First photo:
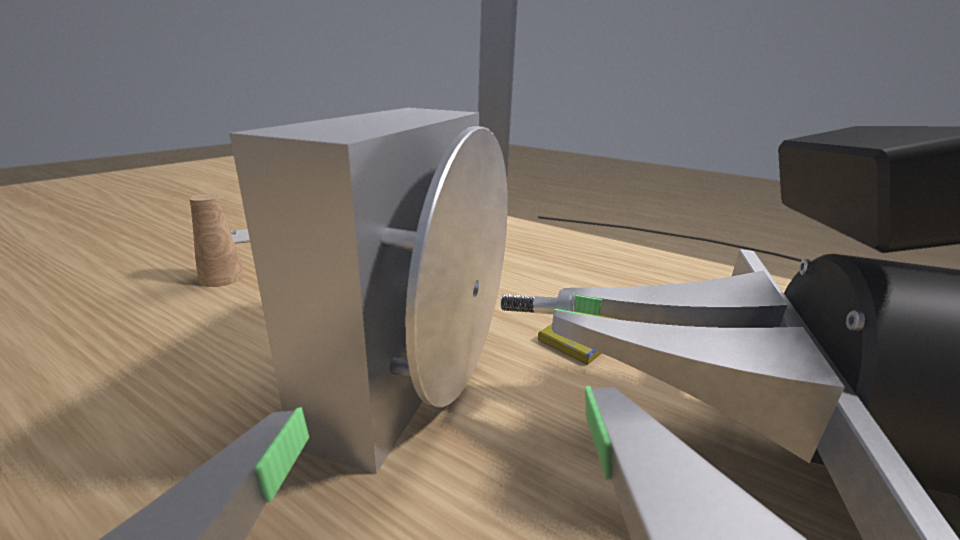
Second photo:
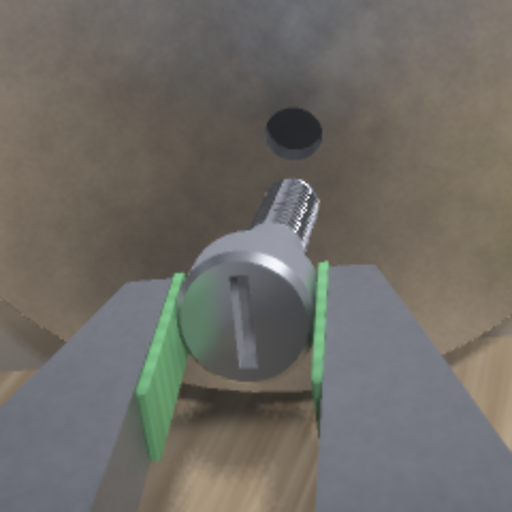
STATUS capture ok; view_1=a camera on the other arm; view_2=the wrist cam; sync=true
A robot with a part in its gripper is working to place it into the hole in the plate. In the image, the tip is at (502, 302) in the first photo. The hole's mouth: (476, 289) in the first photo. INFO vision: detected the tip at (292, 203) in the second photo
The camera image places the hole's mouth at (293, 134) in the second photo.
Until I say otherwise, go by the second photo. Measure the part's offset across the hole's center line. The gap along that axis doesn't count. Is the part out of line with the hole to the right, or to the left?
right
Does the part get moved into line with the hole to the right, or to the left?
left
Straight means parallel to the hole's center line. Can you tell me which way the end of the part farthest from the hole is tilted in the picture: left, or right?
Left
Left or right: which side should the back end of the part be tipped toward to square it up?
Right
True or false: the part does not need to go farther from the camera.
True
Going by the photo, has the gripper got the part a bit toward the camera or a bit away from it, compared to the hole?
A bit away from the camera, 3.2 mm.
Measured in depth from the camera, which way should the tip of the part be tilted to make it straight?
Toward the camera
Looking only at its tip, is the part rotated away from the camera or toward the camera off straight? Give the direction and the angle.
Away from the camera, 8°
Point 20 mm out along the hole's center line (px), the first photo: (531, 298)
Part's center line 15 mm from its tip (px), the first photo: (544, 305)
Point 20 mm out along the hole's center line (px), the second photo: (279, 227)
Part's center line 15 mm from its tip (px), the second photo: (266, 266)
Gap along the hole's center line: 9.9 mm
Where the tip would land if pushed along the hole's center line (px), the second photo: (297, 160)
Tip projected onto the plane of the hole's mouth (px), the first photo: (475, 297)
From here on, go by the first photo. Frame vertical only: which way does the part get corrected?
Toward the top
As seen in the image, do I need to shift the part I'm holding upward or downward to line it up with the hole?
upward
